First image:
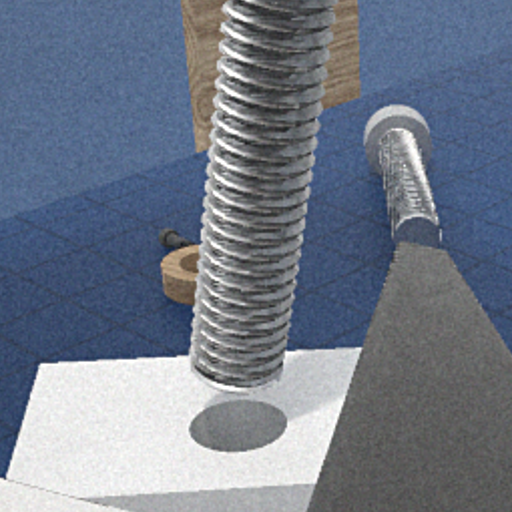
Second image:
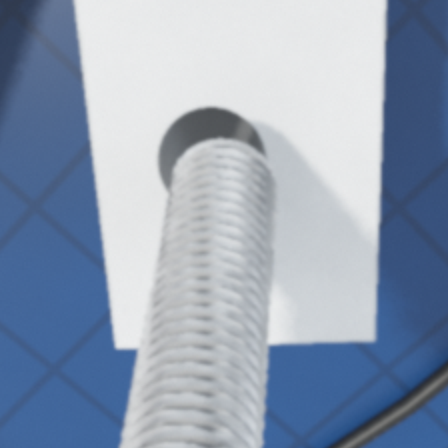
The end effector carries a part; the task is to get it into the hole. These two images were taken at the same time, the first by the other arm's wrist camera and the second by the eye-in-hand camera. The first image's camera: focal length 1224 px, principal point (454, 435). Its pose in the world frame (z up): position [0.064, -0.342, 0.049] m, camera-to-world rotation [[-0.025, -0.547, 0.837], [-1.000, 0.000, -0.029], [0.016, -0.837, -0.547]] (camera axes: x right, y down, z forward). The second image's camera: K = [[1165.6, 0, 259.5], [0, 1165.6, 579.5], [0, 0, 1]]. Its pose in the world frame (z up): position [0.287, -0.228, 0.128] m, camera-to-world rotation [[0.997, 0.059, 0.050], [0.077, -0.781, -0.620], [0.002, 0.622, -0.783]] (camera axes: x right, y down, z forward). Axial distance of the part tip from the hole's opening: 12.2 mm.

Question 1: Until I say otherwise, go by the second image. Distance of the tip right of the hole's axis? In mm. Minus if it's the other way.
+2.6
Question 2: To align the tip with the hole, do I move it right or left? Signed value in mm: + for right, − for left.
-2.6
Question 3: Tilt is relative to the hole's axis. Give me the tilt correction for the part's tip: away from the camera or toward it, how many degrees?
Away from the camera, 11°
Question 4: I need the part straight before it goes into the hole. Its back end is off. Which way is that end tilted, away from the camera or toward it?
Away from the camera.
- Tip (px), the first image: (235, 369)
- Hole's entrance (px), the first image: (238, 425)
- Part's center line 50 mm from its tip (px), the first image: (263, 146)
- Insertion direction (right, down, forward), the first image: [-0.02, 0.84, 0.55]
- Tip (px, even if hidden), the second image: (224, 187)
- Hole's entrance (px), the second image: (212, 163)
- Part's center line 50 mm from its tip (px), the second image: (202, 362)
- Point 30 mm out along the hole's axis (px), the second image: (206, 223)
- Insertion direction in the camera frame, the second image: [0.00, -0.62, 0.78]
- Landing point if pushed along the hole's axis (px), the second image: (225, 164)
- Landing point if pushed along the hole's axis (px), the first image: (240, 418)
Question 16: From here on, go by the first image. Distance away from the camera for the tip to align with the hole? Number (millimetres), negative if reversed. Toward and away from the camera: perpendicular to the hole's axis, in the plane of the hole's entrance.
-2.5
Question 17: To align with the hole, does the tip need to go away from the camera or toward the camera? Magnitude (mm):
Toward, 2.5 mm
